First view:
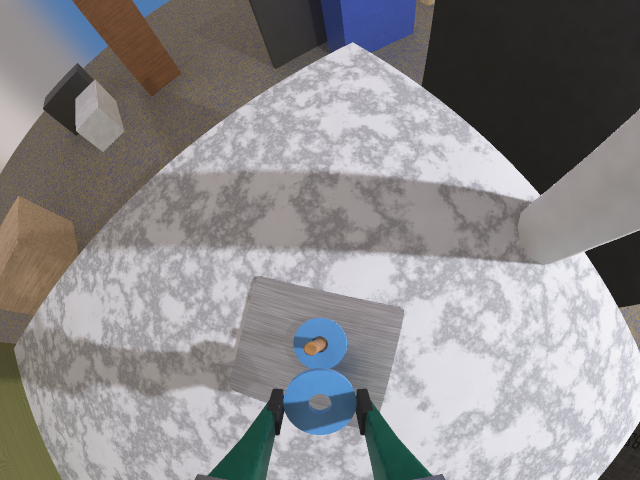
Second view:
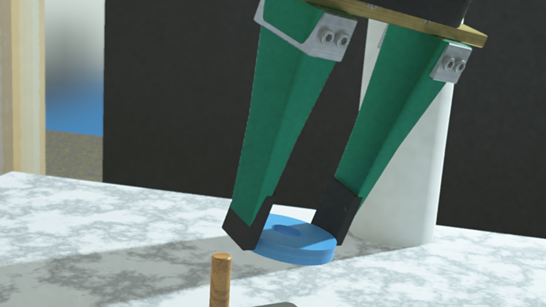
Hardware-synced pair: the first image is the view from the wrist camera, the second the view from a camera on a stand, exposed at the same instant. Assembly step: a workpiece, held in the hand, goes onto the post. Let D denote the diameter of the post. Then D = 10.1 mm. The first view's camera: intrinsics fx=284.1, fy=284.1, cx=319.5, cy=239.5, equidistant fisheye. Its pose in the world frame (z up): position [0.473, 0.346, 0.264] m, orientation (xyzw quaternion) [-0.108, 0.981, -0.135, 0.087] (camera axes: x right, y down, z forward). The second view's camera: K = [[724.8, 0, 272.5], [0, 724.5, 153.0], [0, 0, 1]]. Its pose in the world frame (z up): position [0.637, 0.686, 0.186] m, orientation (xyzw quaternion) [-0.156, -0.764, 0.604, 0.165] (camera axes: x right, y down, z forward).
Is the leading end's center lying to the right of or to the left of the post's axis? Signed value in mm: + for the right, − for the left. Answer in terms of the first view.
9
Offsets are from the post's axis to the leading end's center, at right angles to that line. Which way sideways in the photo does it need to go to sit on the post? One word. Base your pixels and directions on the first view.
left
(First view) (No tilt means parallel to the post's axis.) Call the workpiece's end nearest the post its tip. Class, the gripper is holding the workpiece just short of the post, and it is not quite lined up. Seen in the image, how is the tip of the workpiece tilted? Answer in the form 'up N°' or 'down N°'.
up 5°
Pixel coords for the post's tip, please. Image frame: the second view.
(221, 255)
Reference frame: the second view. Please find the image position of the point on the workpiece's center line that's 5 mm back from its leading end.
(285, 235)
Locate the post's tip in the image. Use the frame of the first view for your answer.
(310, 349)
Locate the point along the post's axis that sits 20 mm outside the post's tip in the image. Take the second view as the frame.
(223, 216)
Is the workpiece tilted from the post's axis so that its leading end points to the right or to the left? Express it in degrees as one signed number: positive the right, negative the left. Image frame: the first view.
-8
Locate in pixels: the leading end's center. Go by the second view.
(283, 245)
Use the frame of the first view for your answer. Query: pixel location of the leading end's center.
(319, 400)
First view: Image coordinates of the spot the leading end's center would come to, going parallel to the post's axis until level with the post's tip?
(322, 395)
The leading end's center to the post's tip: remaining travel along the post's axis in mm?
15 mm
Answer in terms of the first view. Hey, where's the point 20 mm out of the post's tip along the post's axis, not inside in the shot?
(305, 351)
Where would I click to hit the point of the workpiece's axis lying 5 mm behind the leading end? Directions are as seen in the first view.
(319, 402)
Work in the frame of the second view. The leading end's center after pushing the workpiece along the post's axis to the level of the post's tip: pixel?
(280, 274)
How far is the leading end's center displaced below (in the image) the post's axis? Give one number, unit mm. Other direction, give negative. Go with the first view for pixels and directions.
35
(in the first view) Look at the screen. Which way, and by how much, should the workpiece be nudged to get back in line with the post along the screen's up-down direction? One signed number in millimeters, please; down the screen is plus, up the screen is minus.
-35 mm
